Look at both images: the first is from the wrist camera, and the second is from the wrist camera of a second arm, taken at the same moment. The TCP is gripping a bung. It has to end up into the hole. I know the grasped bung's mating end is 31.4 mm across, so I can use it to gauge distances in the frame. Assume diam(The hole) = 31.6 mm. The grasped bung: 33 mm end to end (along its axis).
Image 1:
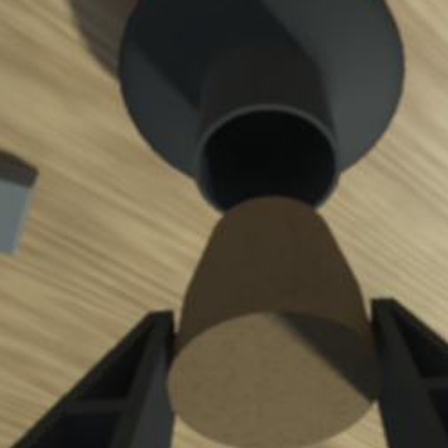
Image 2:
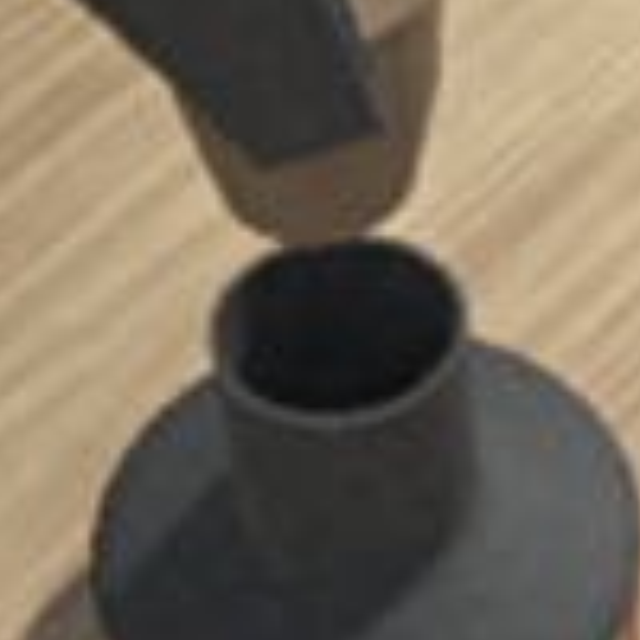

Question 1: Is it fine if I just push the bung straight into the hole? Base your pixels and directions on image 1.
Yes. It's lined up and straight, so slide it straight in.
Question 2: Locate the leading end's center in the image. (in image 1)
[271, 245]
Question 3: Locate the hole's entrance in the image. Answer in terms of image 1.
[267, 168]
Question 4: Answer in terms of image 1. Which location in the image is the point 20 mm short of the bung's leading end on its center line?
[274, 323]
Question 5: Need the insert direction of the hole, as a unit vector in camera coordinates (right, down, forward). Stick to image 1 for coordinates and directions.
[-0.09, -0.53, 0.84]
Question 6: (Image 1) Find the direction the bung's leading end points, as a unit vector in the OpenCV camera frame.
[-0.09, -0.53, 0.84]
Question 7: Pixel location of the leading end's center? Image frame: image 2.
[318, 175]
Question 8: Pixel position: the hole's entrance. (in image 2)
[337, 324]
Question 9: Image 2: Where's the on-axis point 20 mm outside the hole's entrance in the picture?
[323, 214]
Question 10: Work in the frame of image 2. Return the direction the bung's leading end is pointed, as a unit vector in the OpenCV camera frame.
[-0.03, 0.56, 0.83]
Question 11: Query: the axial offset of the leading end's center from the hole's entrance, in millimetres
26.5
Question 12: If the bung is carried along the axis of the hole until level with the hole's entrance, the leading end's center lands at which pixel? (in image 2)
[337, 323]
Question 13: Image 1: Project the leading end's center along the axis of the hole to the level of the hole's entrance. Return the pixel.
[268, 168]
